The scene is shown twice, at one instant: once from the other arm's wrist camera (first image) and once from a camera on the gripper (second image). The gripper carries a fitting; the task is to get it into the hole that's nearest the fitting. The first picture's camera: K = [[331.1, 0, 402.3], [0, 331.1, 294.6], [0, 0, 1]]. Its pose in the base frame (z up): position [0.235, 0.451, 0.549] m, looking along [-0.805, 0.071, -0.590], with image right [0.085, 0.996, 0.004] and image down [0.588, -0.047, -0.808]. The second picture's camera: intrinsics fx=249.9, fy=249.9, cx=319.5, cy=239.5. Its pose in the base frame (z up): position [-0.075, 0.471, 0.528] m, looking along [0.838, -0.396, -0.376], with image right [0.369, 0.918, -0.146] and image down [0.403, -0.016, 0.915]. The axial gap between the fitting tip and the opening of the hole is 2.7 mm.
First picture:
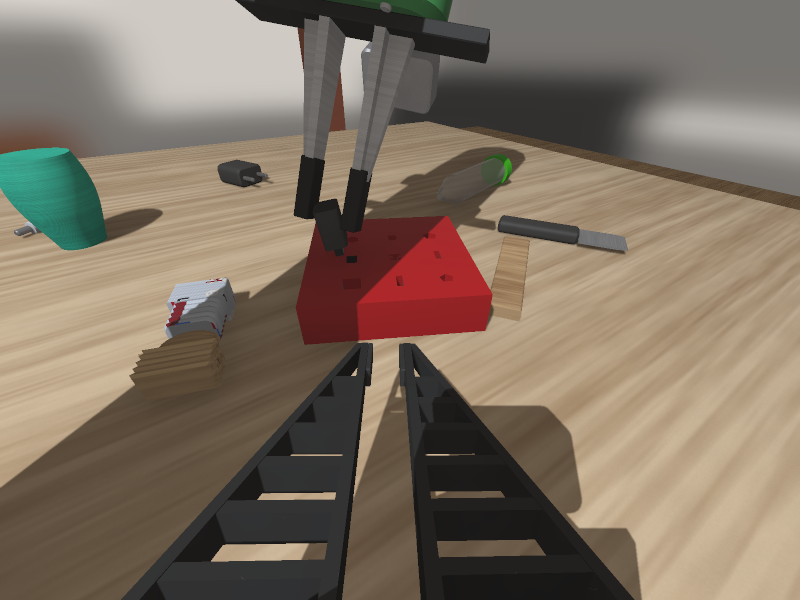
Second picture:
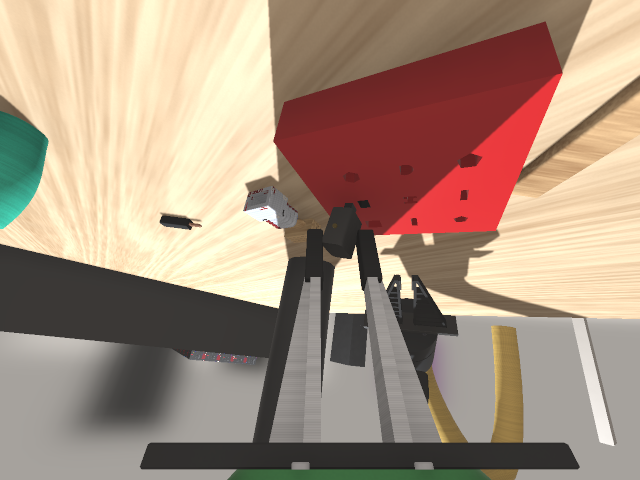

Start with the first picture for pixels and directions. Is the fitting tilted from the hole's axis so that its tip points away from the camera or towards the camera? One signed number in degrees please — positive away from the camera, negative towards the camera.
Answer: -3
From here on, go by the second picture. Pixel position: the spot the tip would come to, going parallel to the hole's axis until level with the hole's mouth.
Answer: (351, 202)
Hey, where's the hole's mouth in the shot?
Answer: (364, 204)
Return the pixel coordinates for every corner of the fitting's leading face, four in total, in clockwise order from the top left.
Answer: (345, 202), (352, 202), (356, 209), (349, 209)
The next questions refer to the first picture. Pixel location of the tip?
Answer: (340, 253)
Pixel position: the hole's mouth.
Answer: (351, 259)
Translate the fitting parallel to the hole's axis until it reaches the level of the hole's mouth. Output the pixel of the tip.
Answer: (340, 257)
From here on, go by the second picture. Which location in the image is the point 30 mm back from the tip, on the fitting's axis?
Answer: (336, 250)
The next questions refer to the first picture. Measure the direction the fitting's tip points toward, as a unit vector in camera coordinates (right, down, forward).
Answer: [0.17, 0.81, 0.56]
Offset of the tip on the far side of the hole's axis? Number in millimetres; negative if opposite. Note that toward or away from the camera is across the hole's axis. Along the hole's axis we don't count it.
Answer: 4
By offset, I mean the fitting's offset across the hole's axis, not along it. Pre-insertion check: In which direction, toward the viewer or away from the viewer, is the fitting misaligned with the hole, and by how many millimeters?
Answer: Away from the viewer, 4 mm
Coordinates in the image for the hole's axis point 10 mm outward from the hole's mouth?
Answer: (350, 244)
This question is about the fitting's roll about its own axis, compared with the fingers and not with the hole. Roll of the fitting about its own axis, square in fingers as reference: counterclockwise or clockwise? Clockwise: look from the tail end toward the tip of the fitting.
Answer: Counterclockwise
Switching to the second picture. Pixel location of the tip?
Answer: (351, 206)
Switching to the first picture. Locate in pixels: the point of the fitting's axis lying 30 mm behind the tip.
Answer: (325, 206)
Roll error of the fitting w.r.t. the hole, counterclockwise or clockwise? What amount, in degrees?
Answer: Unclear from this view: somewhere between 26 degrees clockwise and 7 degrees counterclockwise. A closer look or another angle would help.
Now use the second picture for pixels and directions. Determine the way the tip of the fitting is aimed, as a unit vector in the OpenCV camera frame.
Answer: [0.32, -0.89, 0.34]
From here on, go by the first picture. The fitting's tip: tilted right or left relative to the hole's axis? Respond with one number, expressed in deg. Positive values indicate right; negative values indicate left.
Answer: 9
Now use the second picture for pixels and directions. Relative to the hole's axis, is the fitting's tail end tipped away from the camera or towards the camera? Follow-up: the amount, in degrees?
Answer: Away, 1 degree
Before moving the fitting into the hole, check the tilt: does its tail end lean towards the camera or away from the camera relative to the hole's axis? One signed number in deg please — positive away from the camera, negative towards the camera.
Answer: 1
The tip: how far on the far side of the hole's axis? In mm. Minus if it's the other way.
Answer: -1
